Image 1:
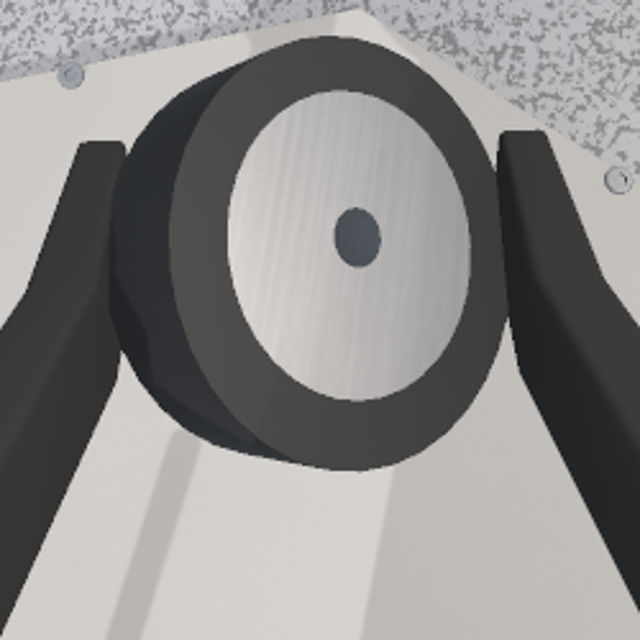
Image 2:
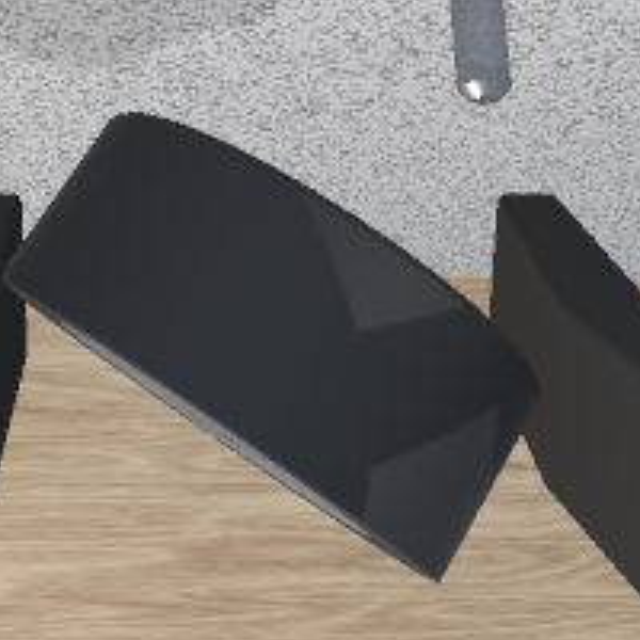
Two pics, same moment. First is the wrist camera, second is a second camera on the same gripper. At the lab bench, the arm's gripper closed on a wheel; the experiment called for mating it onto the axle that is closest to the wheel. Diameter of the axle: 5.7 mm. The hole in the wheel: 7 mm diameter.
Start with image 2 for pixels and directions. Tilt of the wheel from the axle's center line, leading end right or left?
right
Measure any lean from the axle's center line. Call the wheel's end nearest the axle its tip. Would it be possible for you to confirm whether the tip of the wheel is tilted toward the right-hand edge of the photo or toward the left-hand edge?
It is tilted toward the right-hand edge.
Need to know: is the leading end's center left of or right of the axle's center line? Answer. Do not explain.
left
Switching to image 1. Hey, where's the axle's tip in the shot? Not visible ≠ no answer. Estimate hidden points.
[160, 261]
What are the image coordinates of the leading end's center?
[274, 248]
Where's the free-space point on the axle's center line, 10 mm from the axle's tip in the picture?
[149, 259]
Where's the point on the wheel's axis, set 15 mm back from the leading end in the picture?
[335, 240]
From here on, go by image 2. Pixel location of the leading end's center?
[317, 255]
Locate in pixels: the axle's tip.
[485, 100]
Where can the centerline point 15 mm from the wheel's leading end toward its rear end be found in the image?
[236, 383]
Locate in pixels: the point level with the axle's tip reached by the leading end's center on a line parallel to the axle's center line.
[311, 103]
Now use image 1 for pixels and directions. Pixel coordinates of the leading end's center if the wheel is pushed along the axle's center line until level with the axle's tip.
[279, 252]
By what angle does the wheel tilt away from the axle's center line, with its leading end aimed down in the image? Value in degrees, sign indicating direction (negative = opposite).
2
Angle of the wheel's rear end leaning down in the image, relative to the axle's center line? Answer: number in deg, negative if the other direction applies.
-2
